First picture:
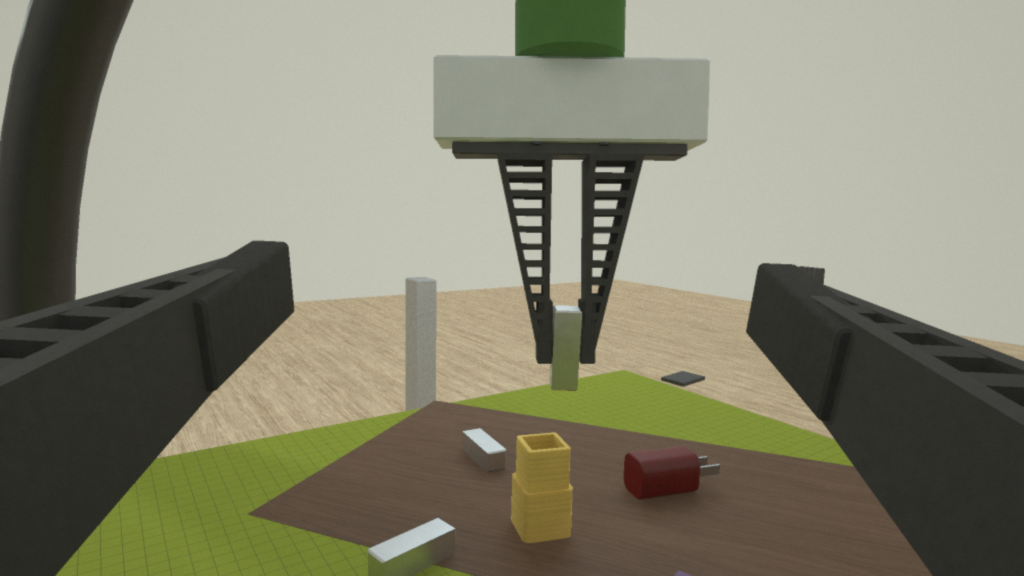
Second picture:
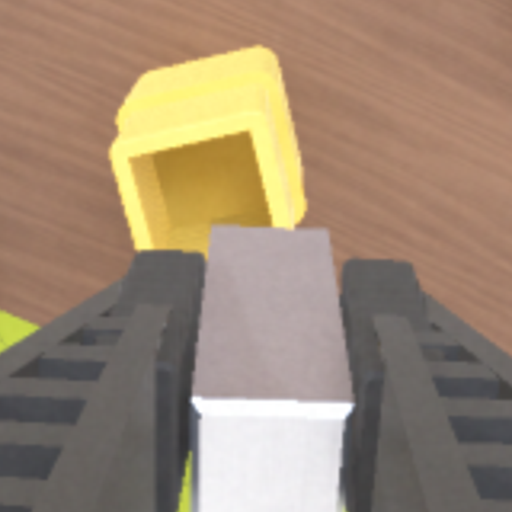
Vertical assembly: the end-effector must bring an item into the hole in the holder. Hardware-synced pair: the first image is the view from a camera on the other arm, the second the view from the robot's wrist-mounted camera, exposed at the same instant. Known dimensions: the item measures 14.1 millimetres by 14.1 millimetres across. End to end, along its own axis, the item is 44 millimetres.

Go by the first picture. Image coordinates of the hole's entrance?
(543, 441)
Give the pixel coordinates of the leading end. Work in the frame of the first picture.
(562, 386)
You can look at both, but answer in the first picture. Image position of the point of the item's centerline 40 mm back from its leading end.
(566, 314)
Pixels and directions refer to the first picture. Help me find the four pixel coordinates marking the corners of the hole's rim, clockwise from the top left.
(521, 436), (553, 434), (565, 447), (532, 450)
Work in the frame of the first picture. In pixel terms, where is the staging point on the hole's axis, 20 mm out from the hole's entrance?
(544, 406)
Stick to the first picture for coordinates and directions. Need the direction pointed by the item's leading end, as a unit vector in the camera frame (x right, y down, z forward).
[-0.04, 0.98, 0.18]
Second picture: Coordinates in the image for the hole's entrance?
(203, 202)
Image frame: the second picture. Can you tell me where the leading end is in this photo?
(267, 277)
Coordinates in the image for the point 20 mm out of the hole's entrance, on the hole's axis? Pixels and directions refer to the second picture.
(194, 245)
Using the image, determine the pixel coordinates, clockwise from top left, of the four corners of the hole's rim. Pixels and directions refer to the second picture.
(127, 157), (250, 129), (278, 247), (159, 272)
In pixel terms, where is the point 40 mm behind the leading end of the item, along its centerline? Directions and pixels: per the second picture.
(269, 452)
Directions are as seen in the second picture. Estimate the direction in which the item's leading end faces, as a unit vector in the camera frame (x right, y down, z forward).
[0.00, -0.43, 0.90]
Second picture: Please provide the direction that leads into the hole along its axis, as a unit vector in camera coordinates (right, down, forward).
[0.02, -0.39, 0.92]
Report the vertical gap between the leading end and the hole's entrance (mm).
31.5 mm
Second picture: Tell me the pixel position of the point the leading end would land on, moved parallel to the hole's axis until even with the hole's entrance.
(268, 203)
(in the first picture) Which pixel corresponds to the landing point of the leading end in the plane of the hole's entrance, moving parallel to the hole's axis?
(560, 442)
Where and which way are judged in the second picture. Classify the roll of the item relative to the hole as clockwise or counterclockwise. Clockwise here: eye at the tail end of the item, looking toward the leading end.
clockwise
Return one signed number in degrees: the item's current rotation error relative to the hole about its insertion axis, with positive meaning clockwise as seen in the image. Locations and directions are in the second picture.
15
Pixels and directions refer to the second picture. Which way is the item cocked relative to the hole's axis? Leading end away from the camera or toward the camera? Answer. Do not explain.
toward
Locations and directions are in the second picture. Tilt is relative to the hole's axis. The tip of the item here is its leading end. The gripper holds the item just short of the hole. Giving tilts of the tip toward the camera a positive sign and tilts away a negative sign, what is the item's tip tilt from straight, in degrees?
+3°
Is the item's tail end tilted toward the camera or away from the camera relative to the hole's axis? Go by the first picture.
toward
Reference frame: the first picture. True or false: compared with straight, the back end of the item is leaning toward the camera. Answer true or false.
true
